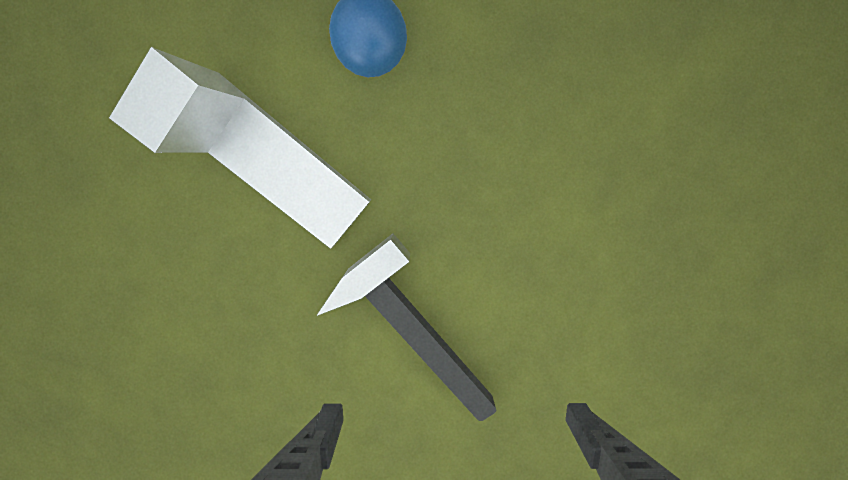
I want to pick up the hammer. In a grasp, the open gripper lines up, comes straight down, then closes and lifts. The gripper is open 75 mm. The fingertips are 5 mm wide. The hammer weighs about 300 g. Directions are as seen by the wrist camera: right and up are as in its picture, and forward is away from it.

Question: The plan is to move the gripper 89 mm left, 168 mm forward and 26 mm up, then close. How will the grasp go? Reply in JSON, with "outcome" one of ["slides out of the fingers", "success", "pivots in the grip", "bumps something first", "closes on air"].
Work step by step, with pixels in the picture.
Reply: Open fingertips: (284, 278) and (374, 278)
Their height above the table: 7 mm
Way in: a finger hits the hammer at (373, 281).
Answer: {"outcome": "bumps something first"}

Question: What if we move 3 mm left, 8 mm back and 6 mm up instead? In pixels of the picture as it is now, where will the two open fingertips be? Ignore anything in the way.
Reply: (327, 404) and (566, 404)

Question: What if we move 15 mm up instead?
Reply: (343, 366) and (565, 366)

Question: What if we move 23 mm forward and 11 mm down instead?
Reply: (356, 410) and (542, 409)

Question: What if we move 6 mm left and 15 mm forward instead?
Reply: (337, 392) and (534, 391)

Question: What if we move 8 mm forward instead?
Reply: (348, 400) and (556, 400)

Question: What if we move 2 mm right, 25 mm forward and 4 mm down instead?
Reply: (362, 391) and (545, 391)
